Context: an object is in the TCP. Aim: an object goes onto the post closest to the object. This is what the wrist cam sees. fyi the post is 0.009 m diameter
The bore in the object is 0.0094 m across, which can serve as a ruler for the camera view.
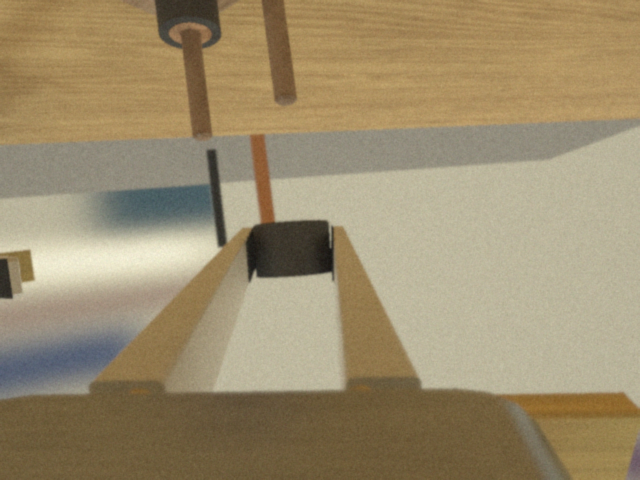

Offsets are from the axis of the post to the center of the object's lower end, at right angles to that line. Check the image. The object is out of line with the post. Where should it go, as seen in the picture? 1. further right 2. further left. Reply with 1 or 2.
1
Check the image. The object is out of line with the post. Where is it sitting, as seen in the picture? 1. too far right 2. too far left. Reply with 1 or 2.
2
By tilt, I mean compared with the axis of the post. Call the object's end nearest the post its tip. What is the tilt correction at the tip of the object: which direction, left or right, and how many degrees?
Left, 4°
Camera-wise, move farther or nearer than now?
Farther
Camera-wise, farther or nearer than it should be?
Nearer
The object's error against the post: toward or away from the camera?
Toward
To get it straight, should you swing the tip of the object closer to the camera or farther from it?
farther
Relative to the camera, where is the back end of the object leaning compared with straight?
Away from the camera
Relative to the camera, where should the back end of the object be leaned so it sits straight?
Toward the camera
